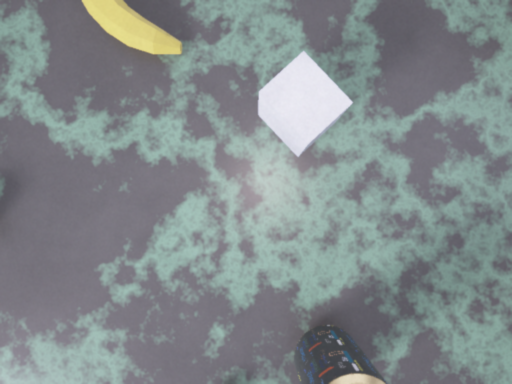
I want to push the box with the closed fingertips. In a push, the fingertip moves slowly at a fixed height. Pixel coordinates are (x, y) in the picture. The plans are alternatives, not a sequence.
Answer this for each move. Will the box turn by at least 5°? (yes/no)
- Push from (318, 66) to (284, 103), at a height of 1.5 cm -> yes
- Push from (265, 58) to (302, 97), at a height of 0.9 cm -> yes
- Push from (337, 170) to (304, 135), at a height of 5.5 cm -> yes
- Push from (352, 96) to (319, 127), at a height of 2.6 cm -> yes
